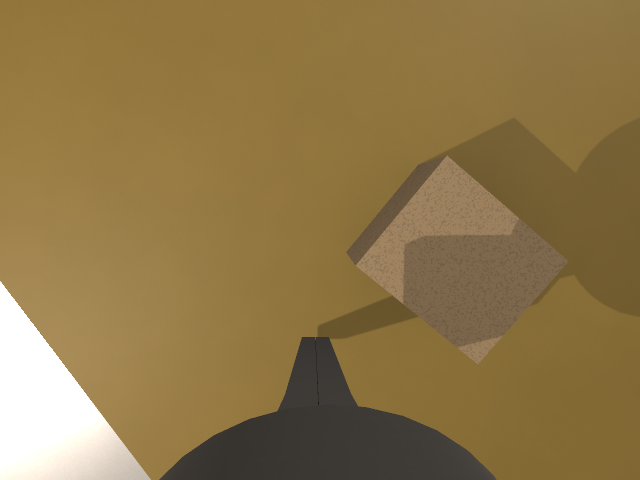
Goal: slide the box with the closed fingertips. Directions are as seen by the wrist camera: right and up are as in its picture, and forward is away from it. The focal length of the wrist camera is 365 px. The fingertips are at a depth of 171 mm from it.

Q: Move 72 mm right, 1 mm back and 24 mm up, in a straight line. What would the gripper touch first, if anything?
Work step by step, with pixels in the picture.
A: Path of the gripper's tip: (315, 342) to (469, 290)
Height above the table: 6 mm to 6 mm
After 40 mm, a finger hits the box at (436, 330).
Answer: The box

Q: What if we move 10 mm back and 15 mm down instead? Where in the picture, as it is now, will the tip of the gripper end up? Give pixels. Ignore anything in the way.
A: (315, 381)

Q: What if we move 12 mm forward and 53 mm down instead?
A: (315, 442)
